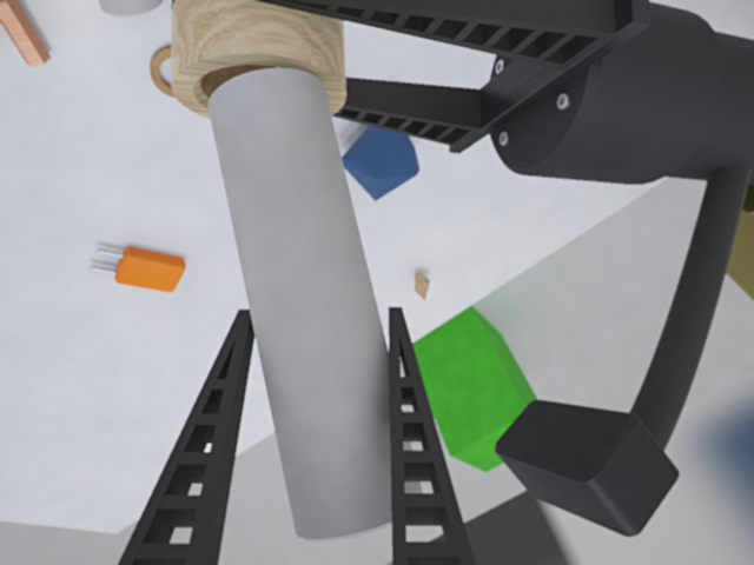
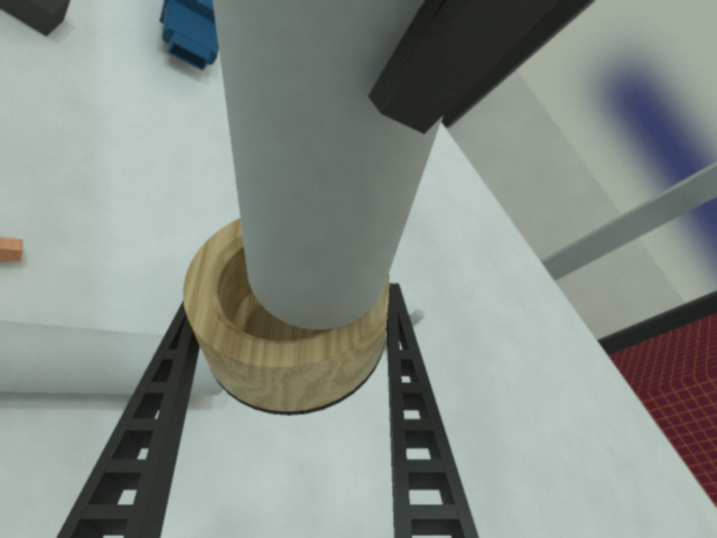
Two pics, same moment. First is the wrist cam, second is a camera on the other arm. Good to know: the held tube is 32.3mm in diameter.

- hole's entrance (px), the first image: [261, 96]
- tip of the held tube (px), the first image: [267, 101]
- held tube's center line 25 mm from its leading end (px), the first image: [286, 186]
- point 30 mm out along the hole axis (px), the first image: [263, 198]
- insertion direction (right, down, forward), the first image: [-0.04, -0.99, 0.10]
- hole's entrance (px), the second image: [287, 276]
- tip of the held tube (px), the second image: [317, 265]
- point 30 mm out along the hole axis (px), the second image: [271, 179]
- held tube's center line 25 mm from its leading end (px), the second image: [324, 199]
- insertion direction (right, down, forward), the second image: [0.00, 0.64, 0.77]
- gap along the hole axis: 5 mm
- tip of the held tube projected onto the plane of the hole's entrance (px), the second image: [319, 278]
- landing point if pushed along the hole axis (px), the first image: [267, 85]

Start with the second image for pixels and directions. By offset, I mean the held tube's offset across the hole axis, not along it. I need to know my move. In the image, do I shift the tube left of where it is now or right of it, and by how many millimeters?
Left of it, 7 mm

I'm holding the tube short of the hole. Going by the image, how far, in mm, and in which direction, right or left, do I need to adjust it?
7 mm, left

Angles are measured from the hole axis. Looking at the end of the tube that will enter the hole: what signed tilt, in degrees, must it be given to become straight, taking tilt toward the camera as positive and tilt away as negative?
11°

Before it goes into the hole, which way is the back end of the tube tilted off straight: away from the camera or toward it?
The back end is tilted 11° toward the camera.

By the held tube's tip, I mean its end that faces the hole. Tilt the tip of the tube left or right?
Right

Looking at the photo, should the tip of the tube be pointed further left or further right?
It should be pointed further right.

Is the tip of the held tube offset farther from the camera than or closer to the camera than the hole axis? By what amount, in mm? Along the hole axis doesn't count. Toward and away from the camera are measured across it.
2 mm closer
